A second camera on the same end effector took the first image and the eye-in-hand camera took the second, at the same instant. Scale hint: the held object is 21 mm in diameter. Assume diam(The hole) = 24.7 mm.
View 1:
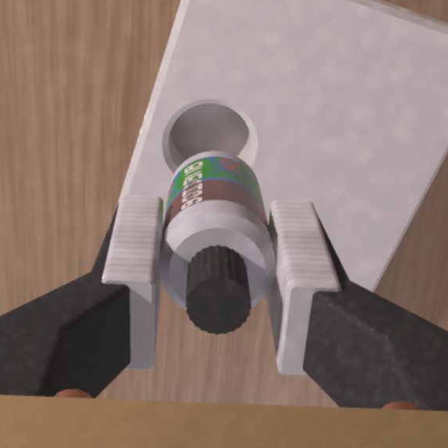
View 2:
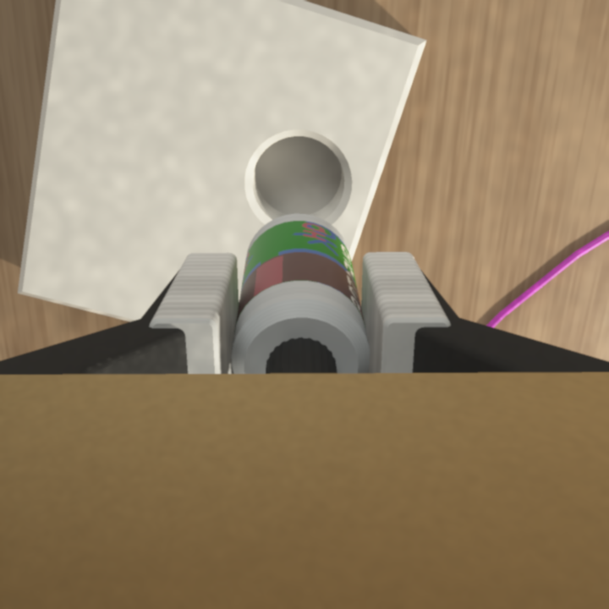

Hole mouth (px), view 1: [209, 145]
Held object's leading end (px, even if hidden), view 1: [214, 191]
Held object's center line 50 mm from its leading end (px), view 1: [218, 297]
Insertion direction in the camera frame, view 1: [0.03, -0.43, 0.90]
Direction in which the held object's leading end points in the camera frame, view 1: [0.03, -0.37, 0.93]
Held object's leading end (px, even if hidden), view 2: [298, 259]
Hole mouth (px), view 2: [298, 184]
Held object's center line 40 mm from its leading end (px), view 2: [301, 364]
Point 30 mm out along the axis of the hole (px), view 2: [298, 214]
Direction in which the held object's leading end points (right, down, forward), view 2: [-0.02, -0.46, 0.89]
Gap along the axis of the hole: 44.9 mm
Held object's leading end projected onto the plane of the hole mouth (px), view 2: [297, 204]
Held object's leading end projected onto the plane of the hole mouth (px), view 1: [211, 128]

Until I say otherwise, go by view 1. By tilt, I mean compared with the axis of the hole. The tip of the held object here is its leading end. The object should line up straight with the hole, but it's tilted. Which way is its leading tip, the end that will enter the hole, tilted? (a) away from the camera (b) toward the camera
a

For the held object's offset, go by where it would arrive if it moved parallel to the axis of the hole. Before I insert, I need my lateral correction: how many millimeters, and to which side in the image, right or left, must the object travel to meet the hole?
0.7 mm, left

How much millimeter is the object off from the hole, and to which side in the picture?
0.7 mm to the right

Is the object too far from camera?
No
